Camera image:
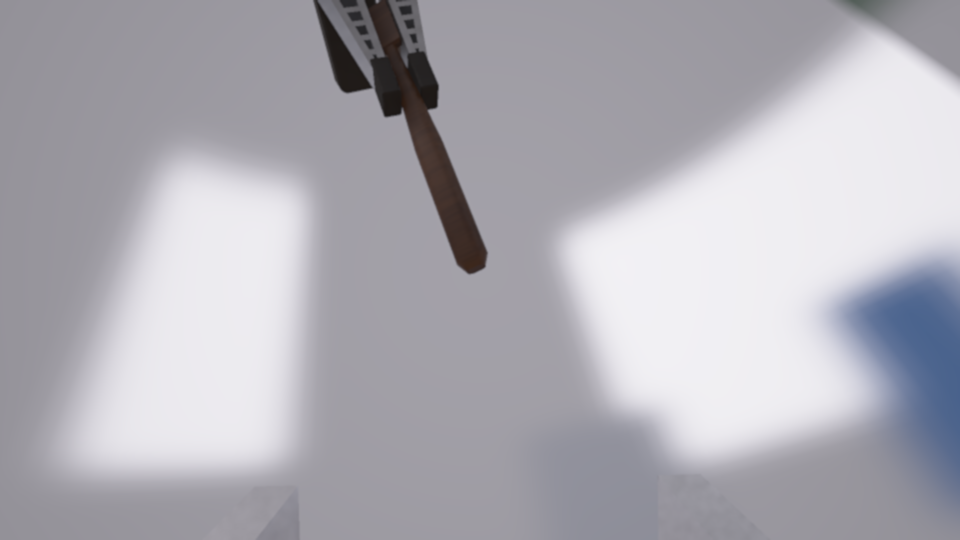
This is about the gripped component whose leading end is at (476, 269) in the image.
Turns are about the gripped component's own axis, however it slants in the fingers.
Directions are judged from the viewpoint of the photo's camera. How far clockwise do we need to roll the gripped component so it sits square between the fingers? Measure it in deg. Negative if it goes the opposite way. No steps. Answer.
28
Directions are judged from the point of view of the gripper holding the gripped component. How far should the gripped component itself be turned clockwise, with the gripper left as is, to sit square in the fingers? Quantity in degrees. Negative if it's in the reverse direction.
-28
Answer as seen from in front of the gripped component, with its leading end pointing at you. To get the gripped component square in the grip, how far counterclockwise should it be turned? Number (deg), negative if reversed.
-28
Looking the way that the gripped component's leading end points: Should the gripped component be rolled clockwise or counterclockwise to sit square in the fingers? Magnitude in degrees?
counterclockwise, 28 degrees
